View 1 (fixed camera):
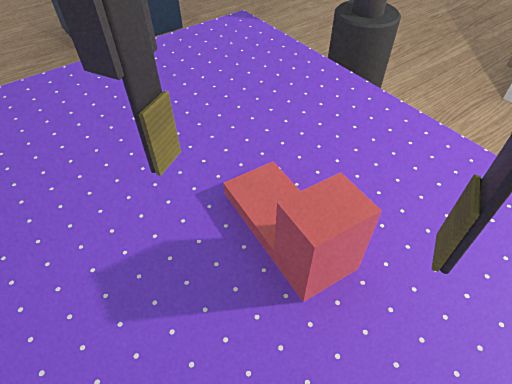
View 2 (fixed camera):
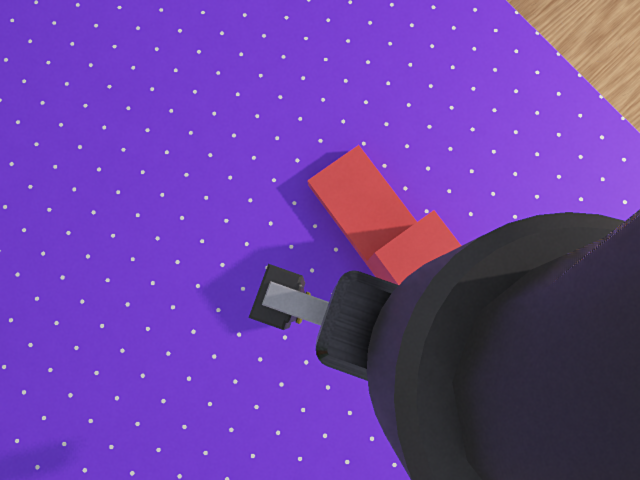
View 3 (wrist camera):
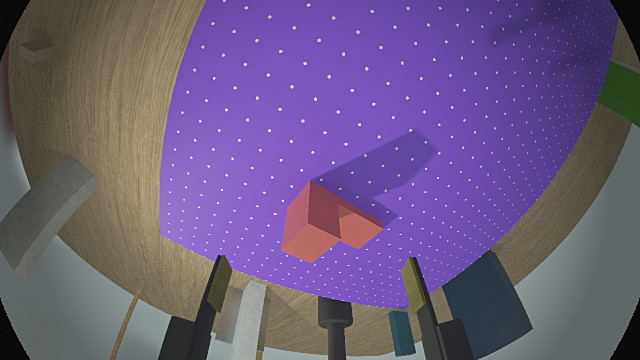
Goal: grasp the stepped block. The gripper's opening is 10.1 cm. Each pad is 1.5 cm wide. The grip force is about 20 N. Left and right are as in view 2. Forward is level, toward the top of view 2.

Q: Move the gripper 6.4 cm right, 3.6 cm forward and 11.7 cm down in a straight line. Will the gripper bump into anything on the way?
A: Yes.
